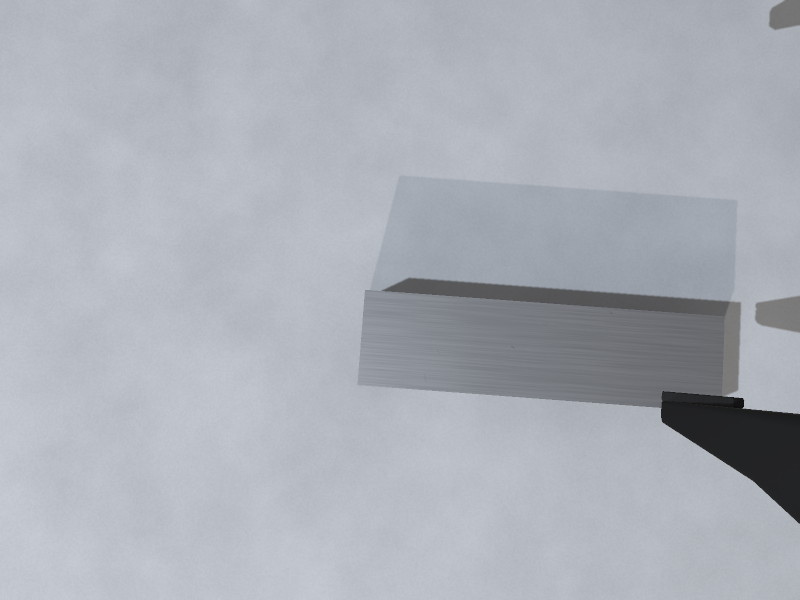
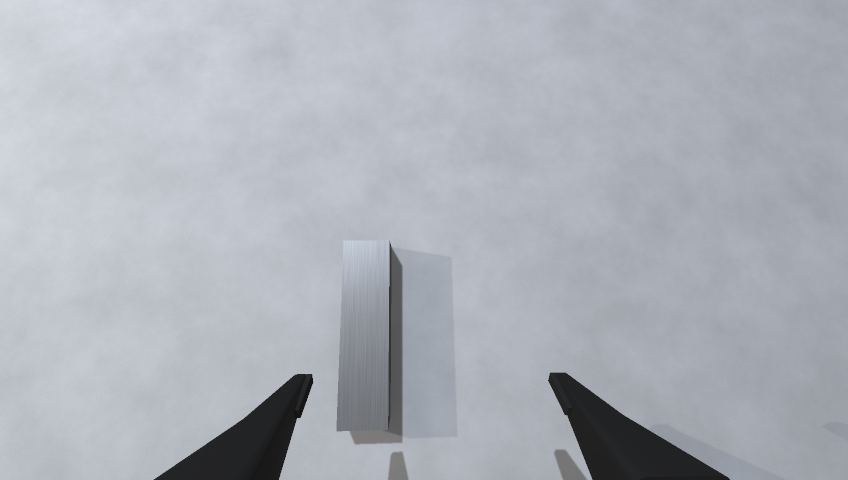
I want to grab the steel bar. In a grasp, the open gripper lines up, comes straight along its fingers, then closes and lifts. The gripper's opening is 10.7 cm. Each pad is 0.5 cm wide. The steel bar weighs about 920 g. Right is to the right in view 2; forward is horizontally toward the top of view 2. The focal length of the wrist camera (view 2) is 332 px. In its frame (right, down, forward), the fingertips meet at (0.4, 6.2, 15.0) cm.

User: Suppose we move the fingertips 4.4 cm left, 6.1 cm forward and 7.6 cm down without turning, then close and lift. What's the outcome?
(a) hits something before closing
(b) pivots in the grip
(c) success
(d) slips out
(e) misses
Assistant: e

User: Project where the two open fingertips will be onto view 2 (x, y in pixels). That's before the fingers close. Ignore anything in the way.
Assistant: (286, 265) and (437, 265)

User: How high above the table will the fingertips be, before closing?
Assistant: 3.5 cm
